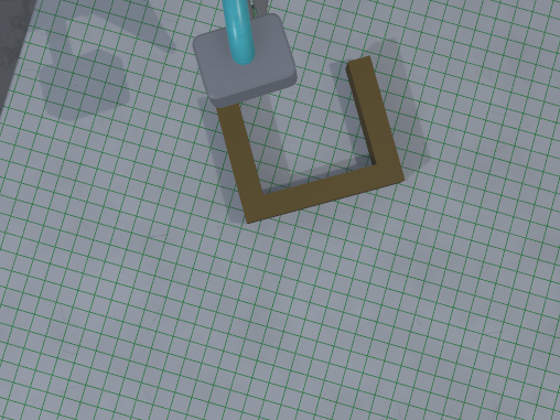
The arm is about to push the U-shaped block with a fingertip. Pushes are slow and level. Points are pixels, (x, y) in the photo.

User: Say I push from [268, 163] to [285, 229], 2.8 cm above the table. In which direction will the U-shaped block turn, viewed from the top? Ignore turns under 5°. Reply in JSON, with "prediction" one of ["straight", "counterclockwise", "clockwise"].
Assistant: {"prediction": "counterclockwise"}
